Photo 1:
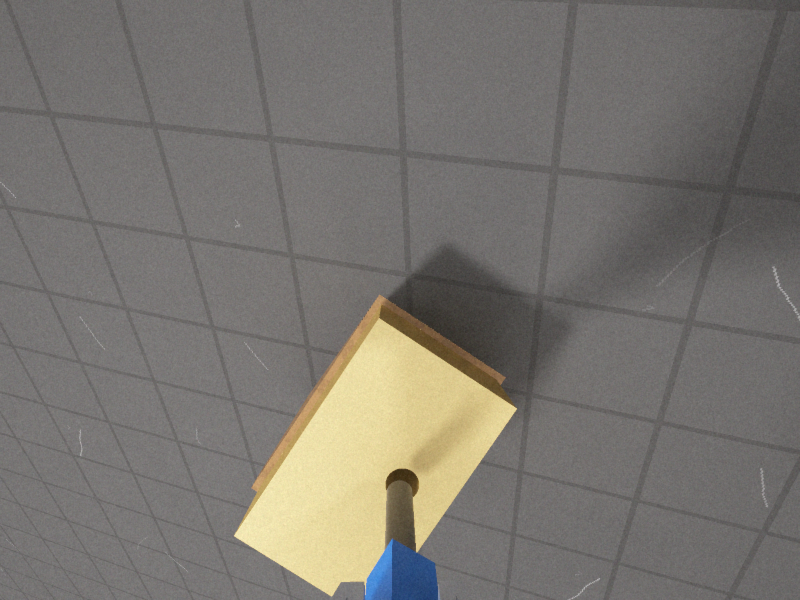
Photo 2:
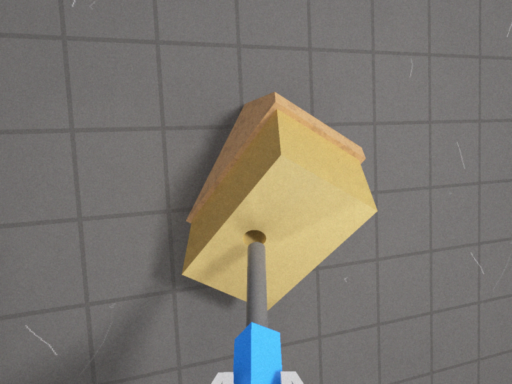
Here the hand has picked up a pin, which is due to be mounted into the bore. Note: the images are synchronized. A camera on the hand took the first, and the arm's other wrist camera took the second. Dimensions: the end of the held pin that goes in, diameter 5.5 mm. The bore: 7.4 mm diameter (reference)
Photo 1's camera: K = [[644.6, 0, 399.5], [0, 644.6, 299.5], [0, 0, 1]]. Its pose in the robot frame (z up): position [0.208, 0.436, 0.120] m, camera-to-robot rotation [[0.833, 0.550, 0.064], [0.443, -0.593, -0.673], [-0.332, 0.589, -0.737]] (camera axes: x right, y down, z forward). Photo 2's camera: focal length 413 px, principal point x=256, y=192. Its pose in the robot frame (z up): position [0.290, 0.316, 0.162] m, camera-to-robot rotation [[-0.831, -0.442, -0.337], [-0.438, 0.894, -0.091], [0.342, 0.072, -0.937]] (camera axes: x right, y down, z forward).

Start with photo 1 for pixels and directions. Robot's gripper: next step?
It's lined up and straight, so push it straight in.
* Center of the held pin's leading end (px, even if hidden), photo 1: x=399, y=491
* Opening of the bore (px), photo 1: x=402, y=484
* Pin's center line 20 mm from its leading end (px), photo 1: x=400, y=537
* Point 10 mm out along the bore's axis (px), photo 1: x=402, y=503
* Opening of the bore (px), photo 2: x=254, y=238
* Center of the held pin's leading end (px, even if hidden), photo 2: x=256, y=247
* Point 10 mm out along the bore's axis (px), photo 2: x=254, y=262
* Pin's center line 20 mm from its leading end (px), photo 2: x=256, y=299
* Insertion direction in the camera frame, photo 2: [0.00, -0.61, 0.80]
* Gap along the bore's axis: 3.8 mm
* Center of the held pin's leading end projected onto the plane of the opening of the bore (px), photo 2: x=256, y=238
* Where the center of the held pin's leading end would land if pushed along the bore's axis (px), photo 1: x=399, y=484
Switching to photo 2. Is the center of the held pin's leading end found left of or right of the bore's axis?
Right
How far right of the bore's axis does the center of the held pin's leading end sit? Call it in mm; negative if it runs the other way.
0.6
